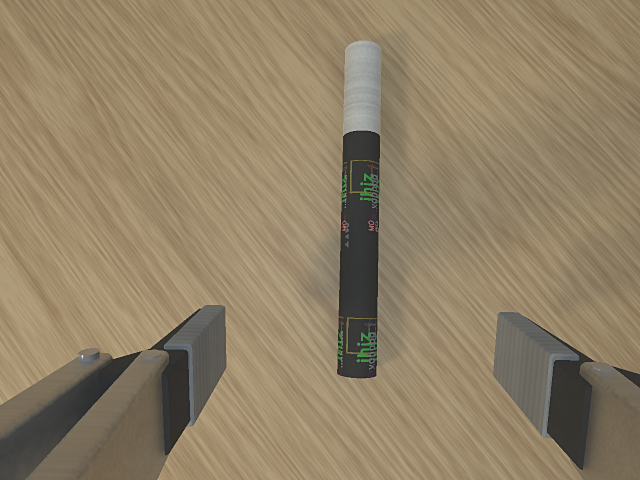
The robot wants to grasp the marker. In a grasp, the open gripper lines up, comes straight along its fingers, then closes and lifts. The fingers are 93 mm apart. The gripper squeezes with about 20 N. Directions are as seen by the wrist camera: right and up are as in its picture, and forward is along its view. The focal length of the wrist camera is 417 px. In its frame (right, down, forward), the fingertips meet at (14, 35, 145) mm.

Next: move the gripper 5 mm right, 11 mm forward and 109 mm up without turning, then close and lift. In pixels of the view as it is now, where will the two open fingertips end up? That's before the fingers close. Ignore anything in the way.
(247, 41) and (496, 42)

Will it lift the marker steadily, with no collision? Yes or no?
No

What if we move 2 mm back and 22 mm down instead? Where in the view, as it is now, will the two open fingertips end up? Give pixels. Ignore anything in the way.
(224, 404) and (497, 412)

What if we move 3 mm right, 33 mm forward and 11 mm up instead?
(250, 294) and (469, 299)

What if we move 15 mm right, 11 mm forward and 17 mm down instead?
(272, 375) and (522, 382)

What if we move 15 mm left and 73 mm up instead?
(183, 129) and (450, 132)

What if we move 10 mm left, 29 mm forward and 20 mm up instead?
(217, 274) and (440, 279)
